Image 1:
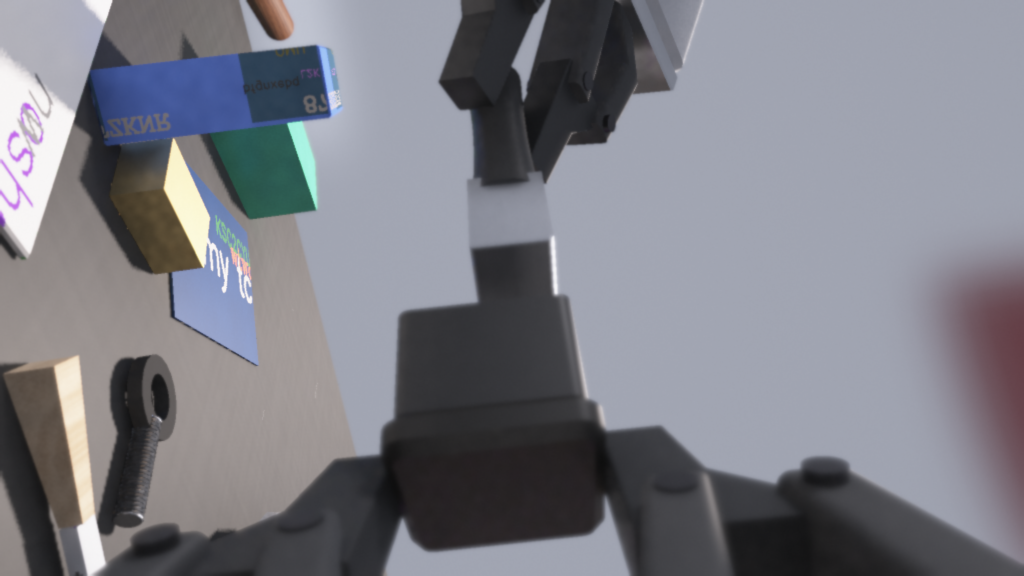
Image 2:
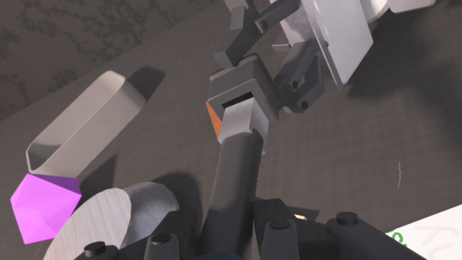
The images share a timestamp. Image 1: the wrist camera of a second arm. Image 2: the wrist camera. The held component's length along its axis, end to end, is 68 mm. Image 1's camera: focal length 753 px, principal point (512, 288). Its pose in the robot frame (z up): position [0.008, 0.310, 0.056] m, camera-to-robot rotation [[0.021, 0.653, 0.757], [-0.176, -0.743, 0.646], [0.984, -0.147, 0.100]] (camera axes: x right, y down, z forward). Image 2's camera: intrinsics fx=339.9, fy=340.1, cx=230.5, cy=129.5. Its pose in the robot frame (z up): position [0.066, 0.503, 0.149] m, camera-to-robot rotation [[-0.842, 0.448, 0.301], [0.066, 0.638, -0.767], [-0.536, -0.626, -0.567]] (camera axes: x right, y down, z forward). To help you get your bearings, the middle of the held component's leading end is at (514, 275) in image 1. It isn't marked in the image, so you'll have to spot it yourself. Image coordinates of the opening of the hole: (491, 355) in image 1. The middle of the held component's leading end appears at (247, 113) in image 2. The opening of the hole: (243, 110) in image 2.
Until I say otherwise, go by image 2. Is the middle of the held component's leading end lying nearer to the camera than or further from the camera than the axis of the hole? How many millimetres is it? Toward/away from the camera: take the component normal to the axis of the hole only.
6.7 mm nearer

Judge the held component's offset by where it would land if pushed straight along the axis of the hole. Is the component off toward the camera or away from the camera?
toward the camera

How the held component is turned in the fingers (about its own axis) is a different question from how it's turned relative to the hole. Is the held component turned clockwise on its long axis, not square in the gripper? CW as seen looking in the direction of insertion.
no
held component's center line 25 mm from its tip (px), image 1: (505, 193)
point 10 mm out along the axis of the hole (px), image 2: (243, 123)
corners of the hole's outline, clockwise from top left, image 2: (221, 104), (250, 91), (266, 116), (237, 128)
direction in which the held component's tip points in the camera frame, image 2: [0.14, -0.64, 0.76]
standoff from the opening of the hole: 12.3 mm
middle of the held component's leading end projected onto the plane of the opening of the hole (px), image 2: (247, 98)
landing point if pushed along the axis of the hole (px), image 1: (521, 332)

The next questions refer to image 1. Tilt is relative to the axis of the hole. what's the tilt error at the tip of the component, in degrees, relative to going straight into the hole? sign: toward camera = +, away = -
+6°

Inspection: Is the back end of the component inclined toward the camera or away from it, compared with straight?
The back end is inclined 6° away from the camera.

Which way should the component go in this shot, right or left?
It should go left.
